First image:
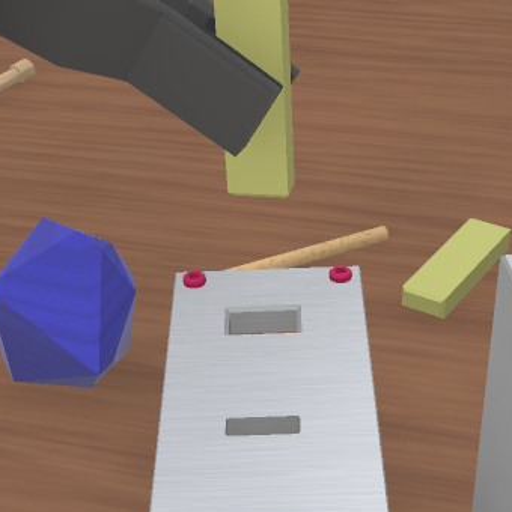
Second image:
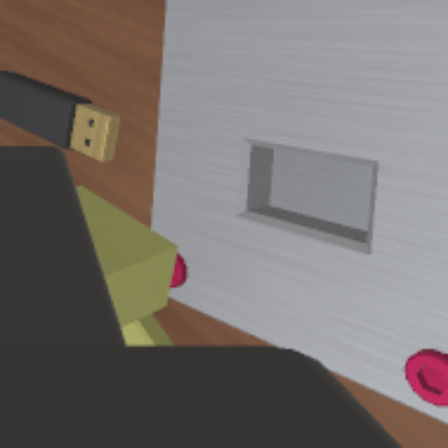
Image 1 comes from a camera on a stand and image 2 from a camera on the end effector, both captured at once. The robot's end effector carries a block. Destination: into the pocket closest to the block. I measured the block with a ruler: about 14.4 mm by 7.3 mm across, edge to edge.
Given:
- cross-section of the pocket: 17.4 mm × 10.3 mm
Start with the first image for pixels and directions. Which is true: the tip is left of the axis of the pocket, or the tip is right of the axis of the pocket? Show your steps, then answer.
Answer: Tip at [261, 192], pocket at [262, 319]
Gap along the axis ≈ 34.5 mm
Pushed straight in, it lands at [268, 313]
Its miss has a component of 5.7 px right
Scale that way ≈ 3.92 px/mm
Offset = 5.7 / 3.92 = 1.5 mm
=> Right

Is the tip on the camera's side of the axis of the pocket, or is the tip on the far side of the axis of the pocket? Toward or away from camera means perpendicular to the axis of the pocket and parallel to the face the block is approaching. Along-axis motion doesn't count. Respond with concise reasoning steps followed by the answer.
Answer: The first image: tip at [261, 192], pocket at [262, 319]
The second image: tip at [127, 239], pocket at [300, 191]
Let g be the gap along the axis, d the offset away from the first image's camera, and s the offset to the right in the first image
s ≈ 1.5 mm
In the first image it looks 29.7 mm out along the axis: 0.82 g + 0.57 d = 29.7
In the second image it looks 1.8 mm across the axis (down is positive): 0.93 d - 0.36 s = 1.8
Solving: g = 34.5 mm, d = 2.5 mm
=> Far side

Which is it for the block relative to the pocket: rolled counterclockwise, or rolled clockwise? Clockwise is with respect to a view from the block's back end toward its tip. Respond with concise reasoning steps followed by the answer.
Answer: Across its tip, its midline runs from [236, 190] to [287, 193]
Matched to the pocket, that would run from [235, 193] to [288, 191]
So it's rolled about 13° clockwise
=> Clockwise

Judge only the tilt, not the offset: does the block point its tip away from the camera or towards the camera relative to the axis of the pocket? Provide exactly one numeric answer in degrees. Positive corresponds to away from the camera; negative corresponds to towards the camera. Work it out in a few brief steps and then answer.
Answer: If it were straight, the block would be seen about 61° from end-on
It's seen about 68° from end-on
Its back end leans 68 - 61 = 7° away from the camera, so its tip points towards the camera
=> -7
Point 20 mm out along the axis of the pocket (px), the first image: [258, 251]
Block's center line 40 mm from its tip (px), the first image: [251, 13]
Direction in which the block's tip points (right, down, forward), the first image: [0.03, 0.81, 0.58]
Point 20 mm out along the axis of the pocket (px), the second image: [216, 206]
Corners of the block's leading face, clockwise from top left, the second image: [91, 194], [175, 247], [166, 290], [85, 233]
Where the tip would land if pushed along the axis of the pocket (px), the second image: [289, 206]
